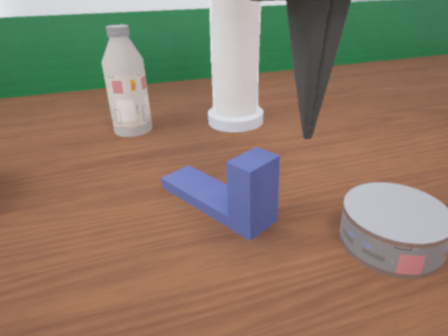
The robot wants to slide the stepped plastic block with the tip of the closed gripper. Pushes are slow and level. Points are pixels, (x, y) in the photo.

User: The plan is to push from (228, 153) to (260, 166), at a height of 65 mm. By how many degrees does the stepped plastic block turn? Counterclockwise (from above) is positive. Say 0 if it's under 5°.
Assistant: 0
